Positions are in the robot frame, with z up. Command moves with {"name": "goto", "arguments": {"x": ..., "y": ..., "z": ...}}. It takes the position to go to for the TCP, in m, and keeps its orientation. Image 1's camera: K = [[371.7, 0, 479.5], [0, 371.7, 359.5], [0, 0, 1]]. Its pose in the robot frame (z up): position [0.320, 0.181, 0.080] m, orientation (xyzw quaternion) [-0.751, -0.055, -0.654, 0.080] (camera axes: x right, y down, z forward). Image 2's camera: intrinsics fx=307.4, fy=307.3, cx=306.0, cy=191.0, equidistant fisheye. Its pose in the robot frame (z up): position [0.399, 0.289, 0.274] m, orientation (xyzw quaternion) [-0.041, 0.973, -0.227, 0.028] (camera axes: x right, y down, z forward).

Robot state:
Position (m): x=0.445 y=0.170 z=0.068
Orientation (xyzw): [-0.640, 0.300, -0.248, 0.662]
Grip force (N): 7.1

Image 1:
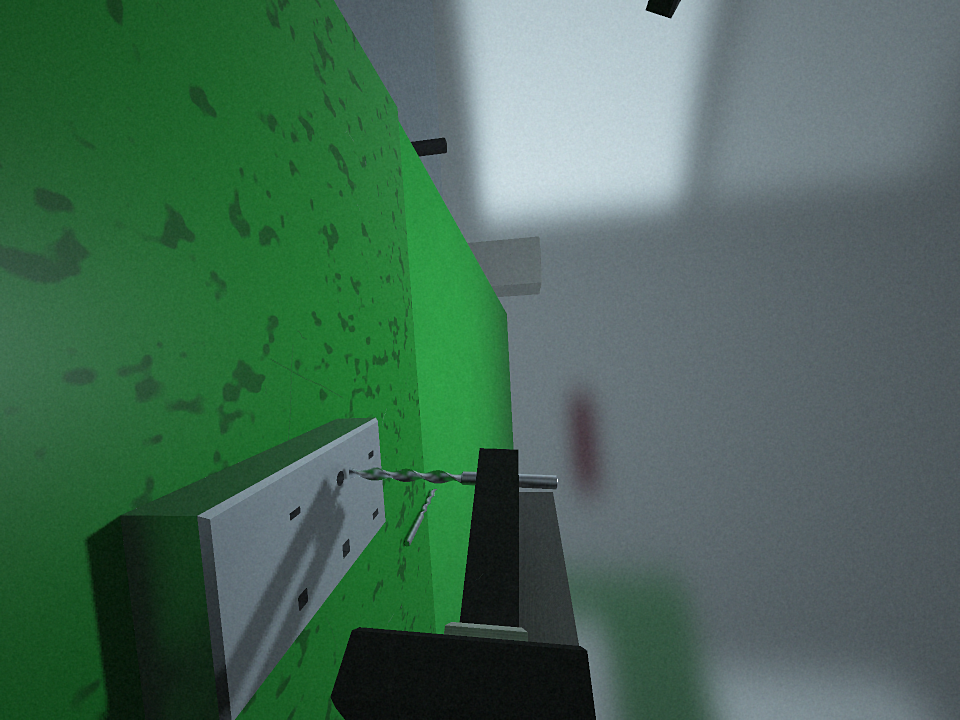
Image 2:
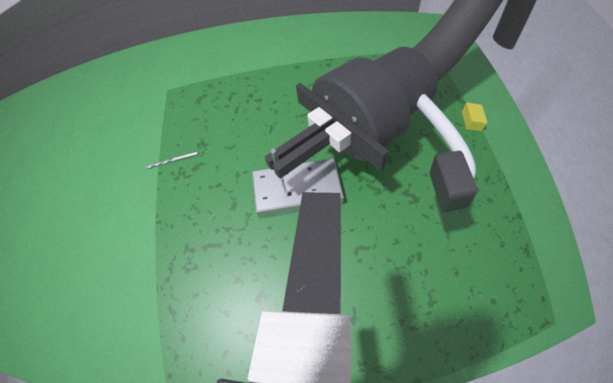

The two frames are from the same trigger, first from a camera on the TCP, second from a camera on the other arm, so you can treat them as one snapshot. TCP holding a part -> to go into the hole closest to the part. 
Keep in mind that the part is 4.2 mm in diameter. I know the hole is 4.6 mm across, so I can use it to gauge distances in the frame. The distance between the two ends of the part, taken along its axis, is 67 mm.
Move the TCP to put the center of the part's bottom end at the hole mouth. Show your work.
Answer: Now at x=0.445 y=0.170 z=0.068
Move by x=-0.003 y=-0.001 z=-0.002
x: 0.445 - 0.003 = 0.442
y: 0.170 - 0.001 = 0.169
z: 0.068 - 0.002 = 0.066
Answer: {"name": "goto", "arguments": {"x": 0.442, "y": 0.169, "z": 0.066}}
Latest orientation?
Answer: [-0.640, 0.300, -0.248, 0.662]
